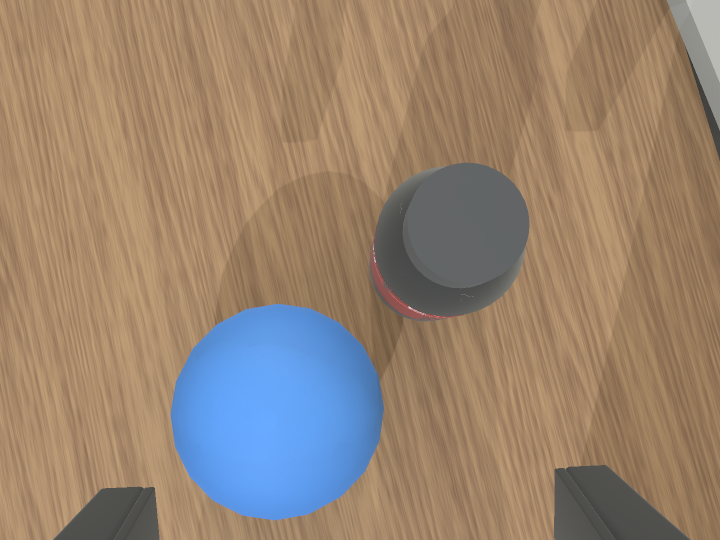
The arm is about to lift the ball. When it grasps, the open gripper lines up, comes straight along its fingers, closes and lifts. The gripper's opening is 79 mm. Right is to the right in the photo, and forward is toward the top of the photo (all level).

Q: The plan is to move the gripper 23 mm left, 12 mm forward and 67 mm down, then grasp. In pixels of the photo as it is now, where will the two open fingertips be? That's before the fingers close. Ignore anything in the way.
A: (146, 419) and (411, 407)

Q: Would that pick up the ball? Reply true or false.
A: true
